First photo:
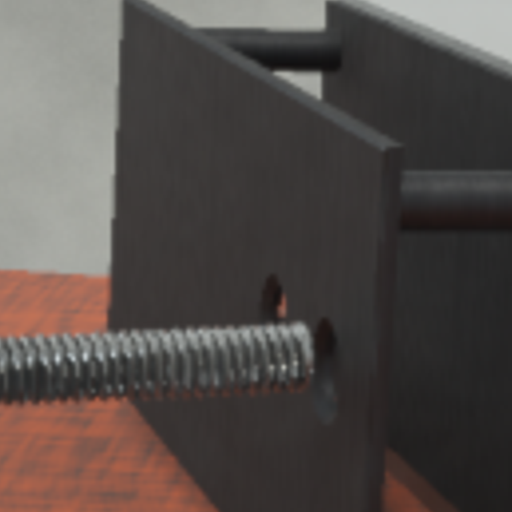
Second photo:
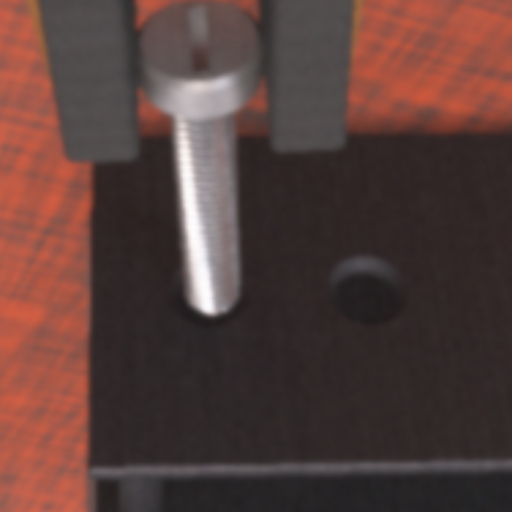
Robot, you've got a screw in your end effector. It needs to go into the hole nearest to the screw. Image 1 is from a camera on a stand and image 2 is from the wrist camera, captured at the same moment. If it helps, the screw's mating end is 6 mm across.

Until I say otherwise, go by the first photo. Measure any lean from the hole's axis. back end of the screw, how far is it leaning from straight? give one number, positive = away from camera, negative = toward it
-4°
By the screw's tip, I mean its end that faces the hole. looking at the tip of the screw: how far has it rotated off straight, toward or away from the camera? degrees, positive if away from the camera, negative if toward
+4°
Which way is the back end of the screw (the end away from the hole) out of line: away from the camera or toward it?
Toward it
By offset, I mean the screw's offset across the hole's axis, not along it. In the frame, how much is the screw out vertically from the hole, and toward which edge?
1.2 mm, toward the top edge
